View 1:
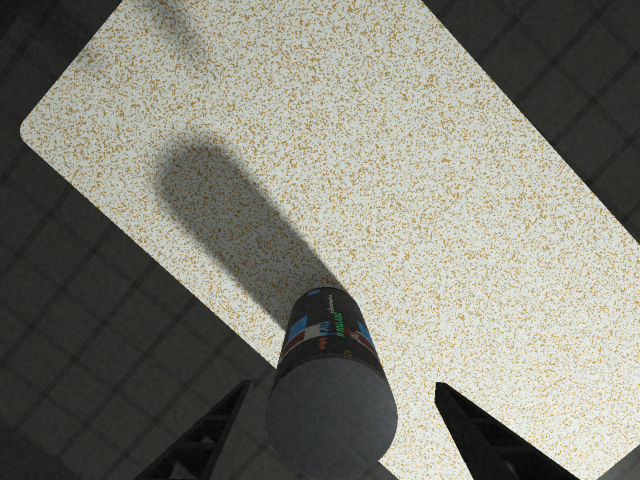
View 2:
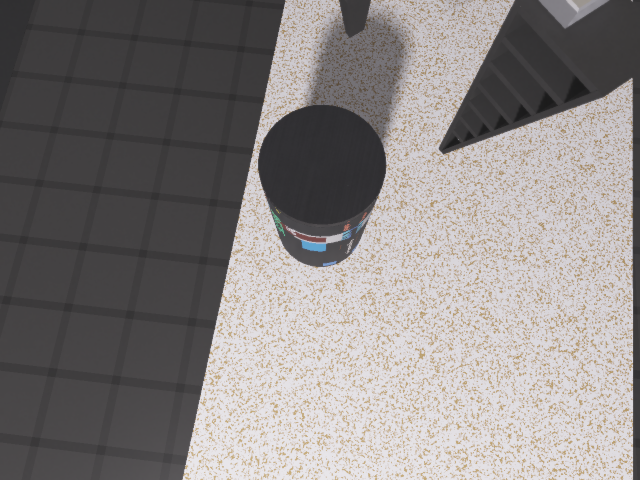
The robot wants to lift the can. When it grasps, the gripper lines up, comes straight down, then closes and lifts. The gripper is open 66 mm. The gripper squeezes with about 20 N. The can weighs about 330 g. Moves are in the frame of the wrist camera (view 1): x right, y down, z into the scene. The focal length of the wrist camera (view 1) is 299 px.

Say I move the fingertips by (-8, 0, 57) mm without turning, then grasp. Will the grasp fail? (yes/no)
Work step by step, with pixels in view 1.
Open fingertips: (261, 337) and (381, 339)
Their height above the table: 102 mm
Way in: clear.
The fingers overlap it by 20 mm from their tips.
They meet a corner or a slope.
That's too steep for friction to hold.
Answer: yes

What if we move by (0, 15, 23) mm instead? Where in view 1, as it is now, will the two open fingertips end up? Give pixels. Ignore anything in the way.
(264, 398) and (414, 400)

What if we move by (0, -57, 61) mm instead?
(276, 235) and (393, 237)

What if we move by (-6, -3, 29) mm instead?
(253, 352) and (397, 354)
